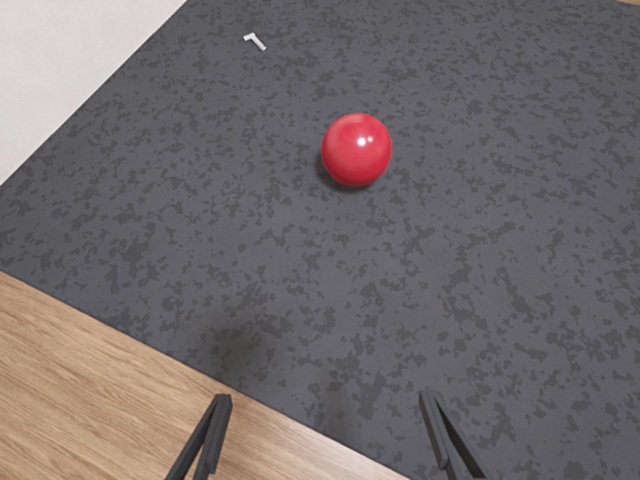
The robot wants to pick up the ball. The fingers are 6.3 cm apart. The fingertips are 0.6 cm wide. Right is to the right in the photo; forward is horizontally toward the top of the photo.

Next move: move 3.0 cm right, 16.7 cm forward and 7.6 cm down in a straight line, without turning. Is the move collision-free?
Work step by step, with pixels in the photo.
Path of the gripper's tip: (325, 397) to (362, 153)
Height above the table: 13.2 cm to 5.5 cm
Nothing is in the way.
Answer: Yes.
